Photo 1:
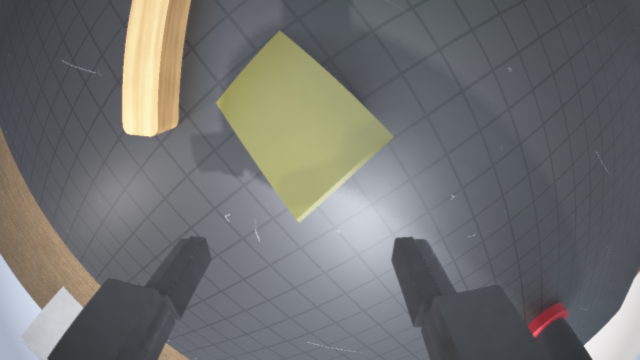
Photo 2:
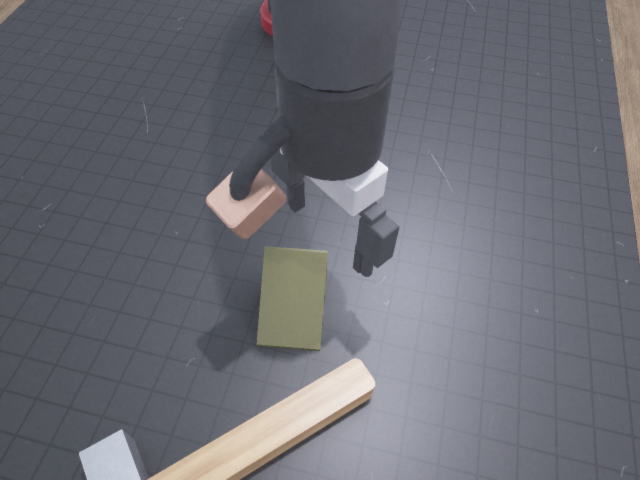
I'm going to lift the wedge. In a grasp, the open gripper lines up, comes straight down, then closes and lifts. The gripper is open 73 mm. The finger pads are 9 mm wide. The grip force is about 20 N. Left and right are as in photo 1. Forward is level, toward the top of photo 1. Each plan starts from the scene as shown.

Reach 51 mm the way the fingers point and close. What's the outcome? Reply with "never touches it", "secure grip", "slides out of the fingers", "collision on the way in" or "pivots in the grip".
slides out of the fingers

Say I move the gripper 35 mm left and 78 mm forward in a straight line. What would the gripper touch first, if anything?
Nothing

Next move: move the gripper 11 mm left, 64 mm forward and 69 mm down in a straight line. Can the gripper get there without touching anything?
No

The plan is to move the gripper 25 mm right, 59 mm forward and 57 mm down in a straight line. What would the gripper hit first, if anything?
The wedge
